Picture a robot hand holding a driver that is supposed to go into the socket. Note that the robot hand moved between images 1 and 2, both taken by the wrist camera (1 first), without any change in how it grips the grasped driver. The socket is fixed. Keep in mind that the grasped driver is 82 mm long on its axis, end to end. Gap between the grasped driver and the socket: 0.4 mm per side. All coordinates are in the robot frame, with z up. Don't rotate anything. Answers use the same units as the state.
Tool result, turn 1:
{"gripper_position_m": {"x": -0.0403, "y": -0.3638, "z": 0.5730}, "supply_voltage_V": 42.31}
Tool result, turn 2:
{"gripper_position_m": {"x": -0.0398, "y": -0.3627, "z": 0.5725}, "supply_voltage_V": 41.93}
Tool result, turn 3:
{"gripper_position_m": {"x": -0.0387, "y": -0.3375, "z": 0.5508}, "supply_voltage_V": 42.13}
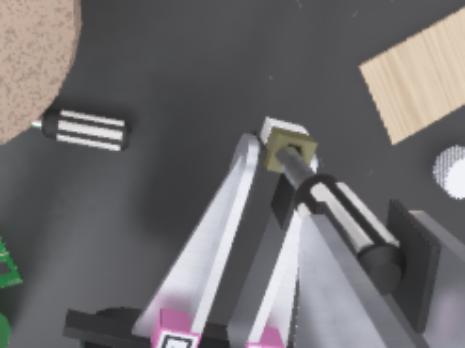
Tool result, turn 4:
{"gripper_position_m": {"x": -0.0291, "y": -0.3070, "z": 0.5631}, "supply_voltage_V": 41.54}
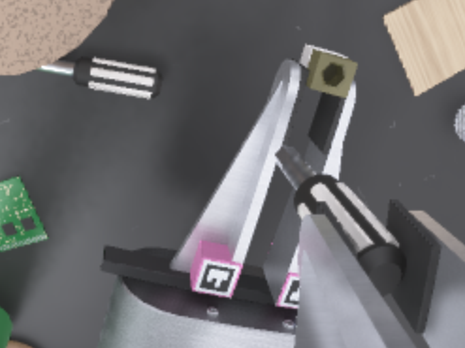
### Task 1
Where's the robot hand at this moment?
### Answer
{"x": -0.0291, "y": -0.3070, "z": 0.5631}

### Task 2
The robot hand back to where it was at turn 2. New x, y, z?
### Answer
{"x": -0.0398, "y": -0.3627, "z": 0.5725}

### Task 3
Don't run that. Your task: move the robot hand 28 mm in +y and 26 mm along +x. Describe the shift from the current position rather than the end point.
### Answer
{"x": 0.0260, "y": 0.0280, "z": 0.0000}
